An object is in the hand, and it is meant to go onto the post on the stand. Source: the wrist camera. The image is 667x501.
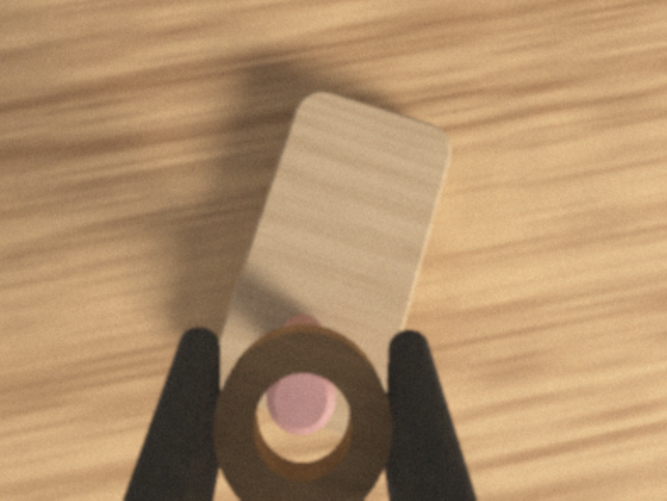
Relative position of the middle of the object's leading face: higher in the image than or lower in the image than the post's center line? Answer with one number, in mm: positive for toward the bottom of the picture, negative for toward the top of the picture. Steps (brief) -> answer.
Leading end at (303, 411), post at (300, 399)
Gap along the axis ≈ 19.2 mm
Pushed straight on, it lands at (304, 372)
Its miss has a component of 27.0 px toward the top of the picture
Scale that way ≈ 6.91 px/mm
Offset = 27.0 / 6.91 = 3.9 mm
Answer: -3.9

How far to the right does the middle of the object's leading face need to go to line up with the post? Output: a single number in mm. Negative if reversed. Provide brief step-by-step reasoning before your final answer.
Leading end at (303, 411), post at (300, 399)
Gap along the axis ≈ 19.2 mm
Pushed straight on, it lands at (304, 372)
Its miss has a component of 3.1 px to the right
Scale that way ≈ 6.4 px/mm
Offset = 3.1 / 6.4 = 0.5 mm
Answer: -0.5

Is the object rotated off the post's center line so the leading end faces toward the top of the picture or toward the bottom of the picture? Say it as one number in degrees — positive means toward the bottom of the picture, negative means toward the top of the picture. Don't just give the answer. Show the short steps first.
Leading end at (303, 411)
10 mm back along its center line: (302, 440)
If it were straight, that would be at (302, 440)
The difference has a component of 0.0 px toward the top of the picture
At about 10.09 px/mm, that's 0.0 / 10.09 = 0.0 mm
Its tail end leans asin(0.0 / 10) = 0° that way
Answer: 0

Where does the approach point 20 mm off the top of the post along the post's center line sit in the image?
(299, 448)

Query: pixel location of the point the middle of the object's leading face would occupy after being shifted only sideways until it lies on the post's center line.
(299, 445)
